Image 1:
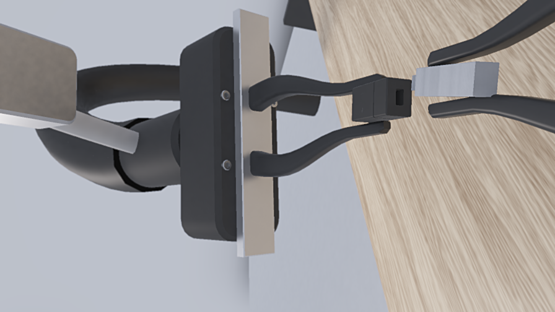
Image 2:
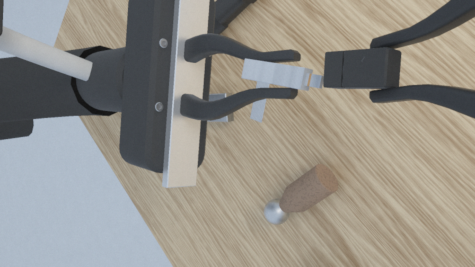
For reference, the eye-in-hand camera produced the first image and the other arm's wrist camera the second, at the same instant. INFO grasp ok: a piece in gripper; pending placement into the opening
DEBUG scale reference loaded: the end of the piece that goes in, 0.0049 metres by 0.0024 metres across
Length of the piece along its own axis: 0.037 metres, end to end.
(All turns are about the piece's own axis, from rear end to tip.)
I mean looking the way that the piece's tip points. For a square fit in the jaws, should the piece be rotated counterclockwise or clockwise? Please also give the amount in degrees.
counterclockwise, 1 degree
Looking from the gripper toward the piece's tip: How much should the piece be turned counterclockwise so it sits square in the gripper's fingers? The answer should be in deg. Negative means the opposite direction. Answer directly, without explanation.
1
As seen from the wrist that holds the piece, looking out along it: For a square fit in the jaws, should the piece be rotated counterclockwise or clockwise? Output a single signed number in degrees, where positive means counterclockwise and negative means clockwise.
1
